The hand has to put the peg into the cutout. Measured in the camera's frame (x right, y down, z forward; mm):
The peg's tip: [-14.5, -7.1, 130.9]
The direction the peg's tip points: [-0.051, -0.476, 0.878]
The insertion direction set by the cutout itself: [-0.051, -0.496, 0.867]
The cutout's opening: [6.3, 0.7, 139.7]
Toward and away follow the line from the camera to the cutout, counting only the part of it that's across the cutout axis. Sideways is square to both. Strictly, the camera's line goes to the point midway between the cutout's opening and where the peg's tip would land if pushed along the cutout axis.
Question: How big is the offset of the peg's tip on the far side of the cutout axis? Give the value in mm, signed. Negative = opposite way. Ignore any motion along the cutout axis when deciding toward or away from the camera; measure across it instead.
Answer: -11.8
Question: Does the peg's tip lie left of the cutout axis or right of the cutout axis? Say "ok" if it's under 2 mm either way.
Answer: left
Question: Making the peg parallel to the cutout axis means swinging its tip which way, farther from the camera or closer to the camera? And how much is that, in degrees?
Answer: closer, 1°
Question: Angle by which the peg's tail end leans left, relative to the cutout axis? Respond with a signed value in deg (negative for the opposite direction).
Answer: 0
